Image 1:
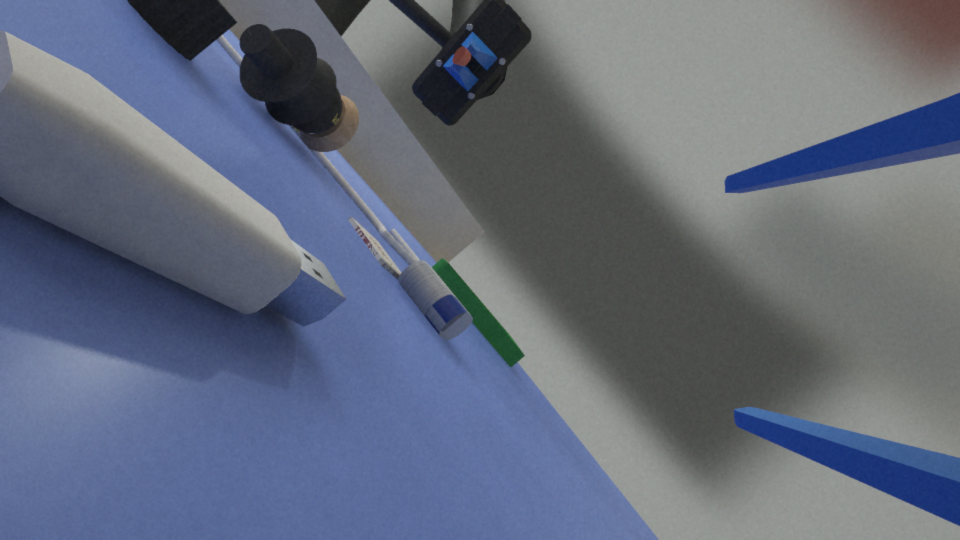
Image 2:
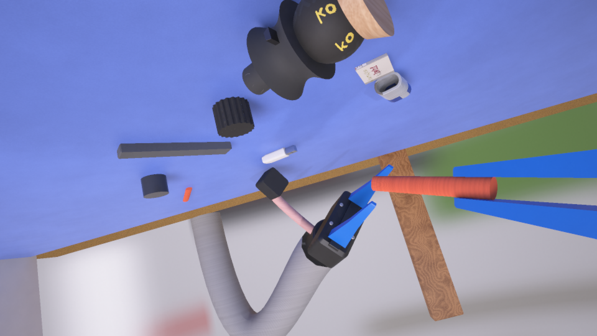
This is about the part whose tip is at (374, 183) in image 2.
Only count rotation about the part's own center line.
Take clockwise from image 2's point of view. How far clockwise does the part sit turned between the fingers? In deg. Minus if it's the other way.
7
